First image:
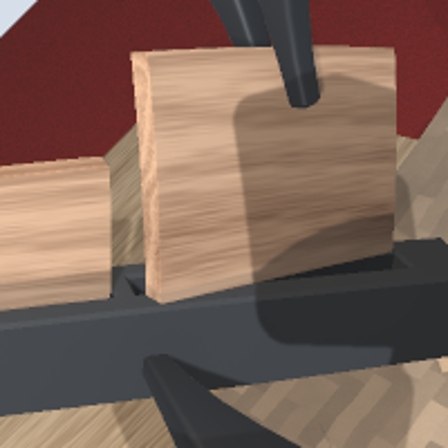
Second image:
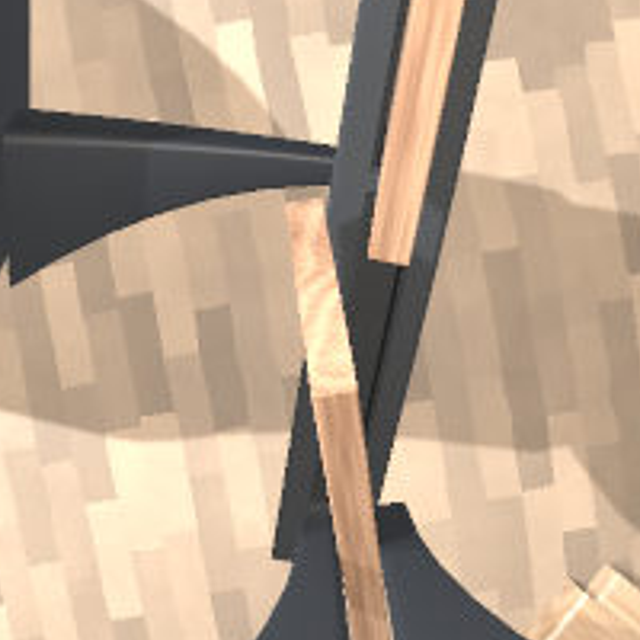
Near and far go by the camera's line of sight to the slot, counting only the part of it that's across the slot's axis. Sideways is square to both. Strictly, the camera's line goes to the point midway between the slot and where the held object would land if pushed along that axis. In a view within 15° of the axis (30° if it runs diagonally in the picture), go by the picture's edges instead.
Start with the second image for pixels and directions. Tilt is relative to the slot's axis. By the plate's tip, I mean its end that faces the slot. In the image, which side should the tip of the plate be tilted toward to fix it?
Right
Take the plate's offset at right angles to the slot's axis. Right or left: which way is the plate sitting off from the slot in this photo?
left
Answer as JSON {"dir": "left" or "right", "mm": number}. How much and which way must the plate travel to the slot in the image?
{"dir": "right", "mm": 4}
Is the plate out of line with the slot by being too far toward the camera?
Yes
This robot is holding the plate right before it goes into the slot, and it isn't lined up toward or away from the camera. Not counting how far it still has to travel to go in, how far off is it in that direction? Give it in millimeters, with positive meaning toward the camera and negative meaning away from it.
+2 mm
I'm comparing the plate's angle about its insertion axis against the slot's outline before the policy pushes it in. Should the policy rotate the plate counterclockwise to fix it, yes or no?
No.
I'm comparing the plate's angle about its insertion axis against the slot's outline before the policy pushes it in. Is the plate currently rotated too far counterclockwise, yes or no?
Yes.
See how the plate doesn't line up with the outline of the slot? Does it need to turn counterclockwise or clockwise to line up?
clockwise
